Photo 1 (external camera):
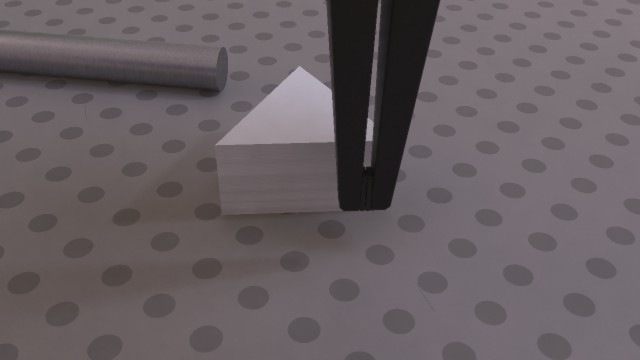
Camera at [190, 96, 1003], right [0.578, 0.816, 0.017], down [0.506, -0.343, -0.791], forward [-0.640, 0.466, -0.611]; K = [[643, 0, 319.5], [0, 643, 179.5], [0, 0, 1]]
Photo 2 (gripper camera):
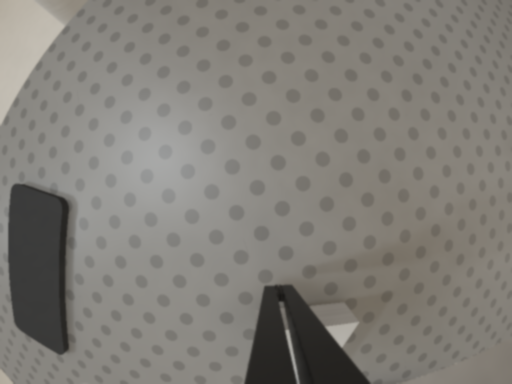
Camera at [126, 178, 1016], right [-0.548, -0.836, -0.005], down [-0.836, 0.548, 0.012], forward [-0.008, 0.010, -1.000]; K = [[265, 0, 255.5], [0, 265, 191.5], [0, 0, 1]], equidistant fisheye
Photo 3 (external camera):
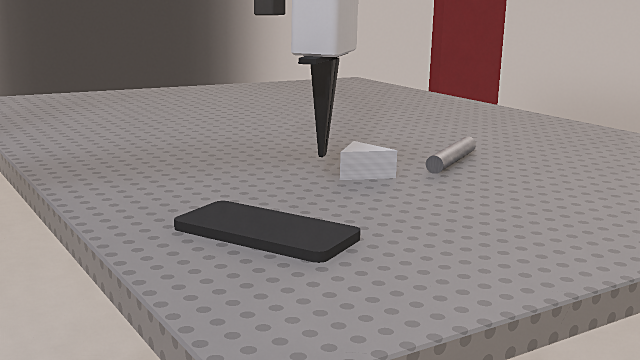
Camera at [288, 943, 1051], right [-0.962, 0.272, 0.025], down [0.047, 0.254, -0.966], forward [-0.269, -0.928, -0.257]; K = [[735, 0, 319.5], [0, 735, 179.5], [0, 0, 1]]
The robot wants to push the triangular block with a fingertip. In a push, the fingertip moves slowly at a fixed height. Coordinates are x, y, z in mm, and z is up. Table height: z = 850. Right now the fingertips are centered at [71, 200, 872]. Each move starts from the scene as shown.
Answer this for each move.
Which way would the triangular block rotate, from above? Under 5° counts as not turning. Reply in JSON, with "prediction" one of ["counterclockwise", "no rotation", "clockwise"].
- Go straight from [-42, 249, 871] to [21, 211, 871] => {"prediction": "no rotation"}
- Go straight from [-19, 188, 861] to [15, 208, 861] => {"prediction": "clockwise"}
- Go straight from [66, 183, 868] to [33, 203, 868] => {"prediction": "no rotation"}
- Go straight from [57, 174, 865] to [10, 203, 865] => {"prediction": "clockwise"}
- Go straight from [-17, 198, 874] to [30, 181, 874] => {"prediction": "counterclockwise"}
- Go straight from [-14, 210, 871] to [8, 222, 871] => {"prediction": "clockwise"}
